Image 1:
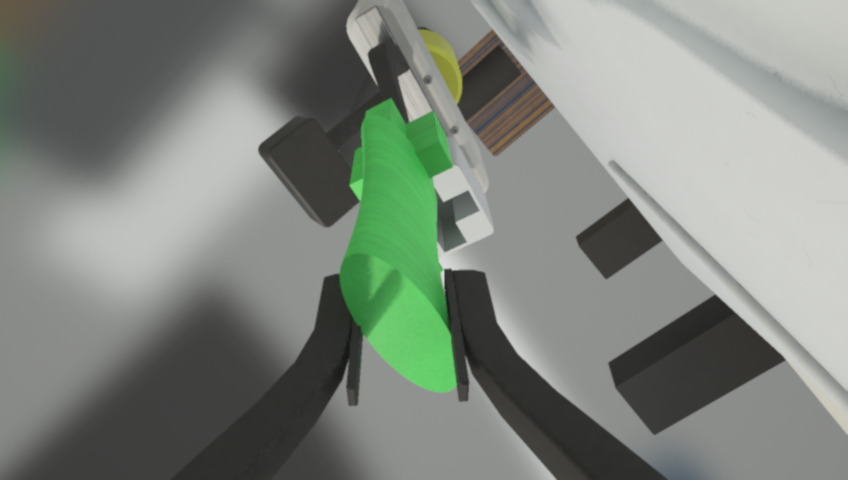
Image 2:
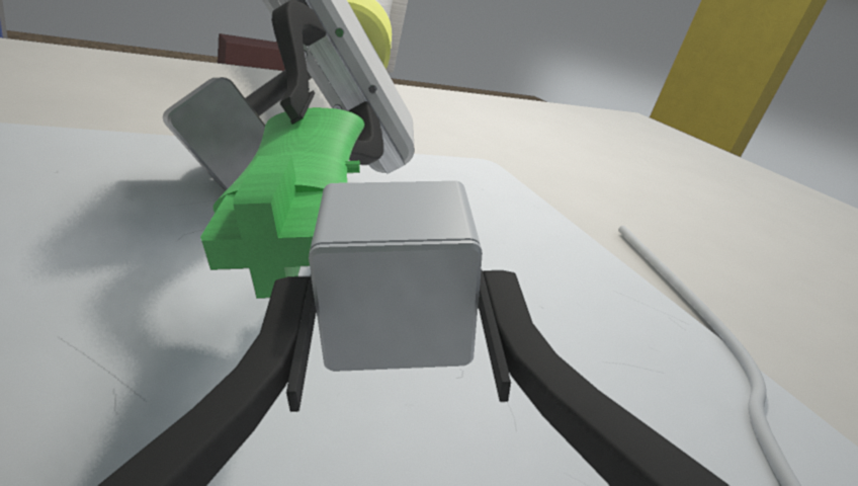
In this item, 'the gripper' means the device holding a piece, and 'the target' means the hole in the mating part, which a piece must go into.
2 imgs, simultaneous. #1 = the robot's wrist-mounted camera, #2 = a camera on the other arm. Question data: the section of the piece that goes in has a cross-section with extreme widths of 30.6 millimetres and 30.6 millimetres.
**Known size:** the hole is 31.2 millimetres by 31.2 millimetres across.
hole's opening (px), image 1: [437, 217]
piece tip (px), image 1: [400, 141]
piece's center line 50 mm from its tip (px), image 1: [401, 212]
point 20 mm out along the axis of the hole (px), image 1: [440, 246]
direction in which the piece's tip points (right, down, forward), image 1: [-0.05, -0.55, 0.84]
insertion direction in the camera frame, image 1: [-0.02, -0.54, 0.84]
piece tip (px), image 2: [263, 253]
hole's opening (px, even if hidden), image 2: [396, 241]
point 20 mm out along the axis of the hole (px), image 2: [395, 203]
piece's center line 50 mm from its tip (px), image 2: [296, 171]
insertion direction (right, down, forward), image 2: [0.07, 0.55, -0.83]
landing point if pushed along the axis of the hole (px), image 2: [262, 254]
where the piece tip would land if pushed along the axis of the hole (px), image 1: [400, 140]
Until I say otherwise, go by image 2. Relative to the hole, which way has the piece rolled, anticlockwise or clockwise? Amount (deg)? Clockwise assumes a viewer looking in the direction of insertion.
clockwise, 2°
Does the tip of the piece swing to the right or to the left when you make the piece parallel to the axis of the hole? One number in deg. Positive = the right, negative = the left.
1
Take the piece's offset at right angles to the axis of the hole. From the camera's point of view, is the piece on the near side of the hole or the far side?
The far side.
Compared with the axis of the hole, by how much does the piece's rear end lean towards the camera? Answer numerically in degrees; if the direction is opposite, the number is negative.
-1
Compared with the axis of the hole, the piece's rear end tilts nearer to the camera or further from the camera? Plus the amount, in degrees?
further, 1°
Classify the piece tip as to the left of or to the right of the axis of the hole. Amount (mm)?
left, 33 mm
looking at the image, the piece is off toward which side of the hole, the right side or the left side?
the left side
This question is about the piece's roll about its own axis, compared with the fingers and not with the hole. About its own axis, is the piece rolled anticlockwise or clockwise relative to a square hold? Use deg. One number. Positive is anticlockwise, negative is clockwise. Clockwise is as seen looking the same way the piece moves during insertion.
27
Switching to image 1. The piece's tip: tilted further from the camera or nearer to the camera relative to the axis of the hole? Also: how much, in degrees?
nearer, 1°
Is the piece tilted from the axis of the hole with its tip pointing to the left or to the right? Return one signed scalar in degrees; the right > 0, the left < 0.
-1
